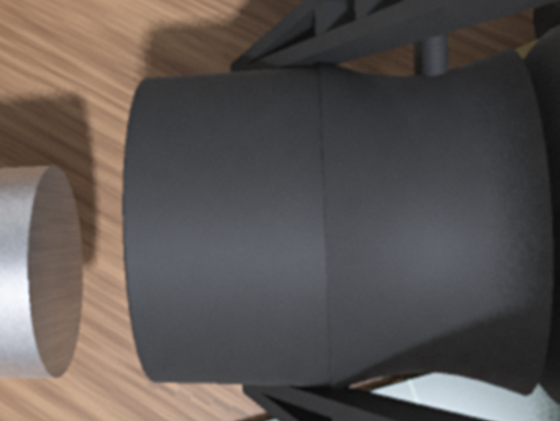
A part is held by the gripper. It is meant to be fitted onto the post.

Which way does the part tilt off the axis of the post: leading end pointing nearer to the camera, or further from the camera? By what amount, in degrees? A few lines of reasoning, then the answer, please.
If it were straight, the part would be seen about 80° from end-on
It's seen about 80° from end-on
Its rear end leans 80 - 80 = 0°
Answer: 0 deg
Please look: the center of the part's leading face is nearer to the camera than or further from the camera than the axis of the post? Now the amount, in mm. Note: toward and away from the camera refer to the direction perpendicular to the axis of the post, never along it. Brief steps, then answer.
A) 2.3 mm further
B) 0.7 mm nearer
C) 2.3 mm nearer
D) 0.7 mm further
Leading end at [151, 229], post at [58, 270]
Gap along the axis ≈ 11.1 mm
Pushed straight on, it lands at [61, 231]
Its miss has a component of 4.9 px further from the camera
Scale that way ≈ 2.15 px/mm
Offset = 4.9 / 2.15 = 2.3 mm
Answer: A
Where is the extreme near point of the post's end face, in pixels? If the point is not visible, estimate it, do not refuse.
[27, 273]
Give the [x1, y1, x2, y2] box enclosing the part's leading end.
[121, 78, 174, 382]
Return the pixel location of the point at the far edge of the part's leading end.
[174, 231]
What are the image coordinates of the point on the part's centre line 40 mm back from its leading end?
[517, 220]
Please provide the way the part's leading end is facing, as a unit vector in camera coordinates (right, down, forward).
[-0.96, 0.04, 0.27]
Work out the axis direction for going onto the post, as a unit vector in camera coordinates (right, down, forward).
[-0.96, 0.04, 0.27]
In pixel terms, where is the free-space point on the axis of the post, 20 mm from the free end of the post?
[226, 268]
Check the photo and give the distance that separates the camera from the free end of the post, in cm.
11.5 cm
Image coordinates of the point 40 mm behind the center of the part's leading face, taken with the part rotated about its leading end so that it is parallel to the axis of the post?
[517, 218]
